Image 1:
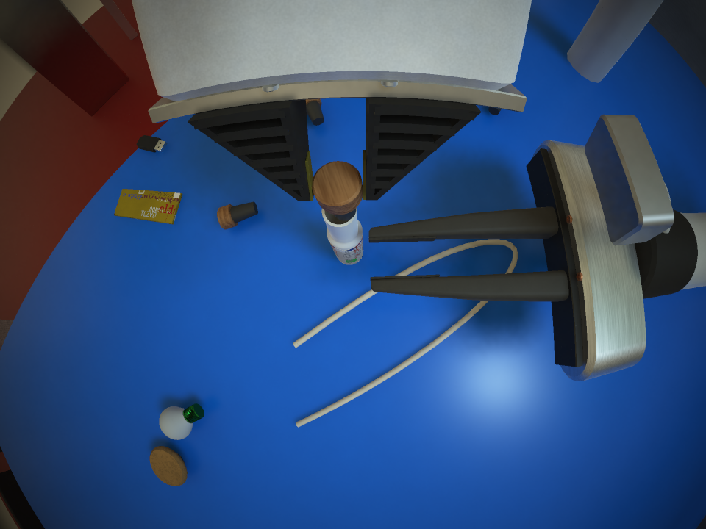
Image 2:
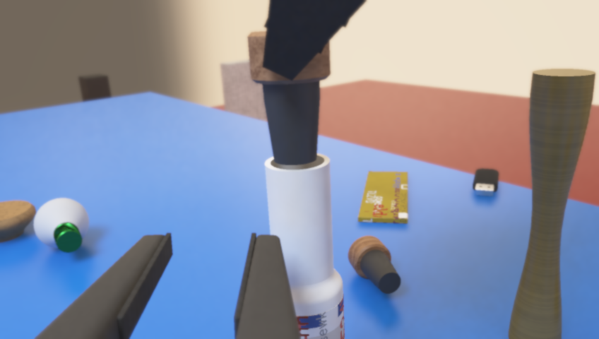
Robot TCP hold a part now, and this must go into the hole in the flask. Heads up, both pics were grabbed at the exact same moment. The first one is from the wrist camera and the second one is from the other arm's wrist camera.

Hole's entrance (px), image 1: [339, 210]
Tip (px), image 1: [344, 210]
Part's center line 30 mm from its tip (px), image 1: [337, 184]
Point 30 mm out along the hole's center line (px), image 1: [332, 185]
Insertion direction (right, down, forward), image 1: [0.04, 0.17, 0.98]
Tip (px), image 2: [295, 159]
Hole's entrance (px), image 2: [297, 161]
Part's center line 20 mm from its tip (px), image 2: [291, 82]
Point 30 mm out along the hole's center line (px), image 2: [290, 46]
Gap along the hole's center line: 1.4 mm
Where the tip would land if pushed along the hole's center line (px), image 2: [295, 164]
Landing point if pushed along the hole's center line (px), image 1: [345, 211]

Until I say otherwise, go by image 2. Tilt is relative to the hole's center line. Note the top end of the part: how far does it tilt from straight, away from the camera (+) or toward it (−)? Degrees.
2°

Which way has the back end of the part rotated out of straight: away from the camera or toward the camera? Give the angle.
Away from the camera, 2°

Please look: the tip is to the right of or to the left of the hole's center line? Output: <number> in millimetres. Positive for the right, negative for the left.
-0.5

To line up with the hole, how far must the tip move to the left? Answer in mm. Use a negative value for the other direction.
-0.5

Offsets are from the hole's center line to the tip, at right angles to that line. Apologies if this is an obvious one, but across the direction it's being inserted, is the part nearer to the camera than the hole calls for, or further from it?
nearer

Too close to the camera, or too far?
Too close.

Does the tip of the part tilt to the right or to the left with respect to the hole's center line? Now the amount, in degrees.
0 degrees

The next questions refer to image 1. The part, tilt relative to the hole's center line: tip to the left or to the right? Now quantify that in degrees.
Right, 2 degrees
